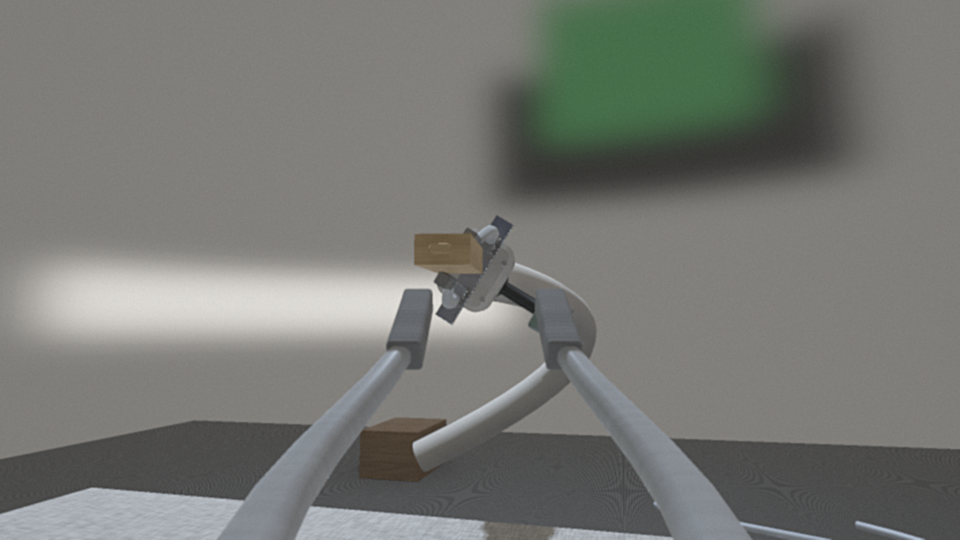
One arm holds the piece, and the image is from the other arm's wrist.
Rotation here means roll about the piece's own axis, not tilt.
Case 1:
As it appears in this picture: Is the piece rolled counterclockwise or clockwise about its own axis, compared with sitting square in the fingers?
counterclockwise
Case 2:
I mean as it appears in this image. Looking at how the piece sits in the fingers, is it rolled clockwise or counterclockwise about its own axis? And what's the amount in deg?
counterclockwise, 32 degrees
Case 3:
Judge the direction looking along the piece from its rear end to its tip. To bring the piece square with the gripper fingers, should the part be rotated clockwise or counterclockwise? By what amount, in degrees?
counterclockwise, 32 degrees
